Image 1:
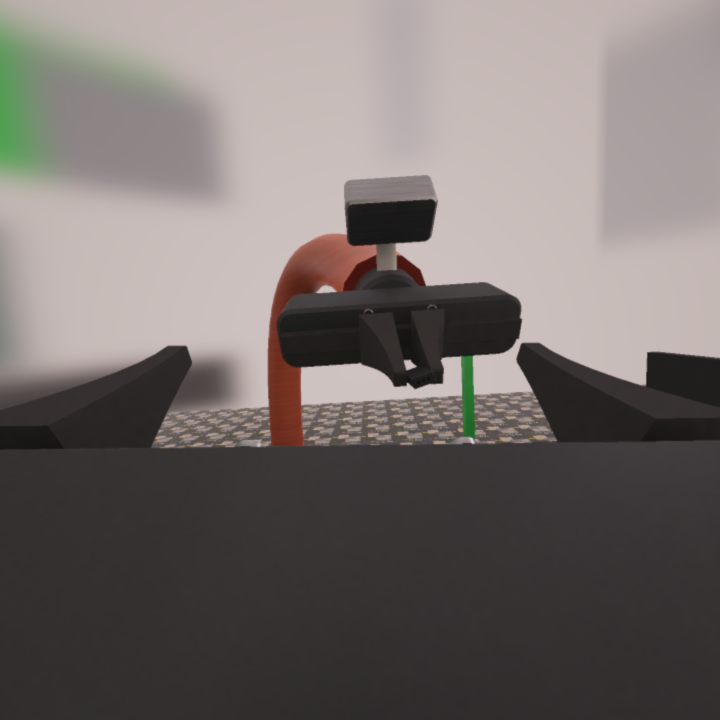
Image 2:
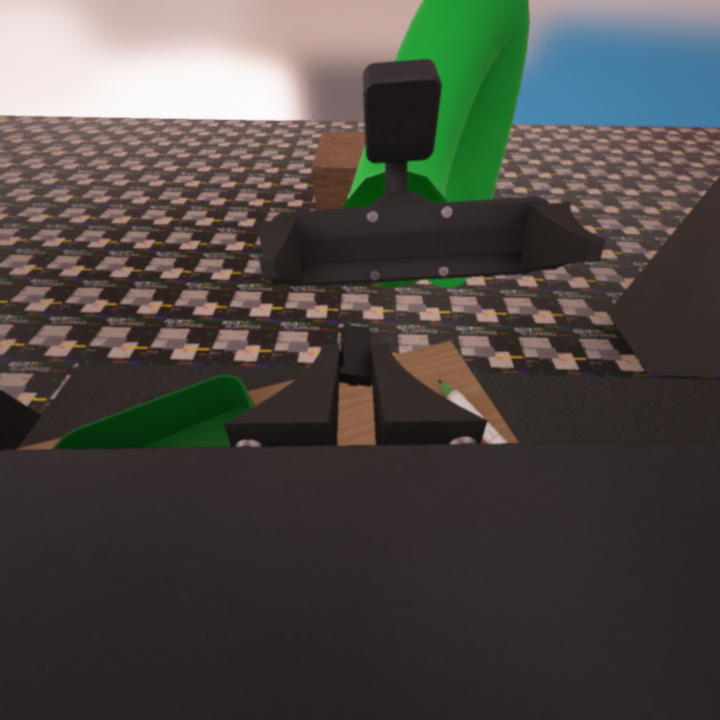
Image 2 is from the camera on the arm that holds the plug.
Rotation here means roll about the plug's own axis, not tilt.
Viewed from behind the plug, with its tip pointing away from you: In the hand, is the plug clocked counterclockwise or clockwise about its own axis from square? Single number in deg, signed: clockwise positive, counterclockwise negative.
+16
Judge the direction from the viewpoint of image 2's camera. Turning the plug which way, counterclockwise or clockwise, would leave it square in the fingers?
Counterclockwise
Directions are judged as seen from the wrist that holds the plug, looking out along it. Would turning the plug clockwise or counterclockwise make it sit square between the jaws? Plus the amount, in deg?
16° counterclockwise
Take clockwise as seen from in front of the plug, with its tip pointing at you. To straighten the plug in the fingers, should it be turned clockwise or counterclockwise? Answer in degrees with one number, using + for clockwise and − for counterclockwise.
+16
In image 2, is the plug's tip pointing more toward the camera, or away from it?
Away
